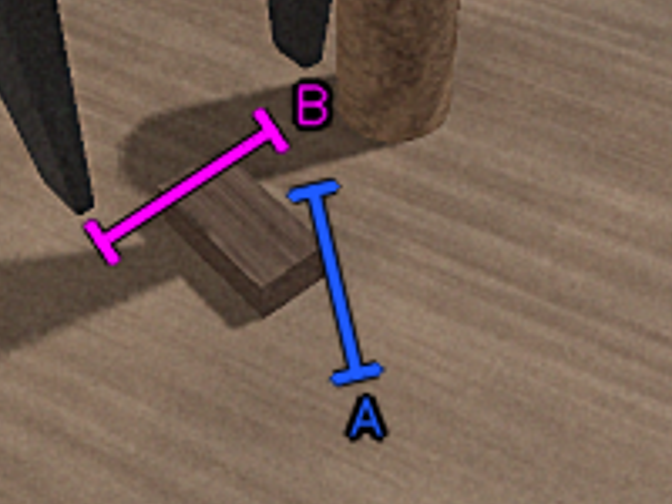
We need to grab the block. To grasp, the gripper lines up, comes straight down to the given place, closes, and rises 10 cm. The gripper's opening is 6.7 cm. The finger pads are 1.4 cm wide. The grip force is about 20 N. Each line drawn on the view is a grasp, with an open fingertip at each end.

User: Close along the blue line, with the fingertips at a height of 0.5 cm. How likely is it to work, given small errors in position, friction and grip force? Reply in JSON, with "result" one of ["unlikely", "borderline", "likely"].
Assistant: {"result": "unlikely"}
